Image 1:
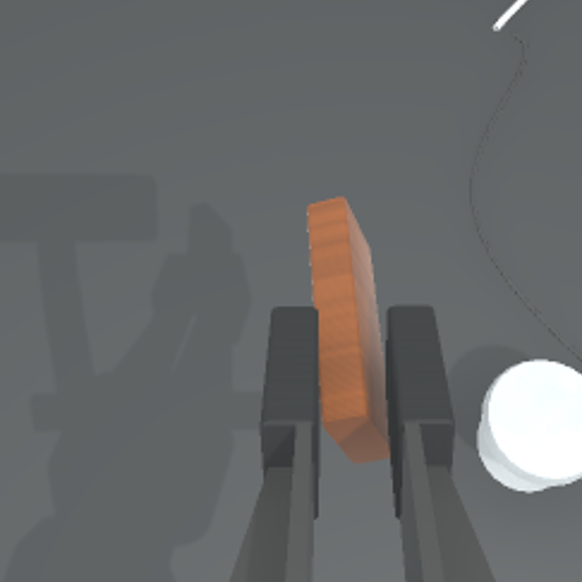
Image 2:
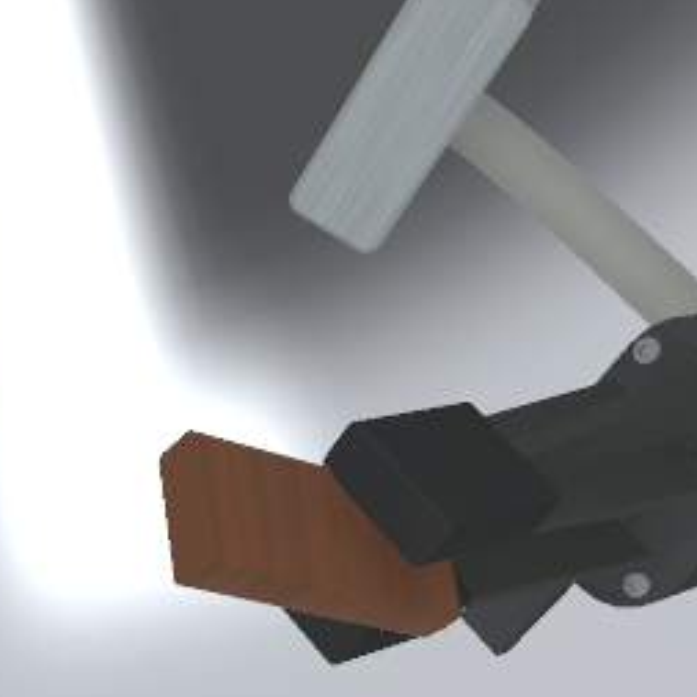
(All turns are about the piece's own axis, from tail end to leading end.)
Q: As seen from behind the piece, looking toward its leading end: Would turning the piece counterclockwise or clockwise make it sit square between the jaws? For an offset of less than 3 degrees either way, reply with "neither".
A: Clockwise
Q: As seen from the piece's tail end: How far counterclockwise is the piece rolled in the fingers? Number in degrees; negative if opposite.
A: +17
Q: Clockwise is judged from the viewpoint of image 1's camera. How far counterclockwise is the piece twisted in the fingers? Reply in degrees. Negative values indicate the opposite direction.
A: +17
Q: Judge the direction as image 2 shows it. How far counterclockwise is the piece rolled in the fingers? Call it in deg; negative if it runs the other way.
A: -17
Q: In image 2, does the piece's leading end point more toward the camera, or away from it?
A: Toward
